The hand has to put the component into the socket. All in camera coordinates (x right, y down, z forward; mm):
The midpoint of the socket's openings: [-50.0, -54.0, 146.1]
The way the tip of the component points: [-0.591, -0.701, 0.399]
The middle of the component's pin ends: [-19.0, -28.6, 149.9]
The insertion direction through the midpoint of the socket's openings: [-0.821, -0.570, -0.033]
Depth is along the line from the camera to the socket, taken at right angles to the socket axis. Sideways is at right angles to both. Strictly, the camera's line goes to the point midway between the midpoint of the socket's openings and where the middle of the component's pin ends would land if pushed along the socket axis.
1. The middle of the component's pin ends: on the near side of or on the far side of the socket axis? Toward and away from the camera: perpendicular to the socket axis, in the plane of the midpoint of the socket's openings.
far side
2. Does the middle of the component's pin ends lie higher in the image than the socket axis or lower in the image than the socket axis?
lower
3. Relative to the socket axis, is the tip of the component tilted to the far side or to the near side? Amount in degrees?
far side, 27 degrees
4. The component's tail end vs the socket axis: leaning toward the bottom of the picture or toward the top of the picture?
down
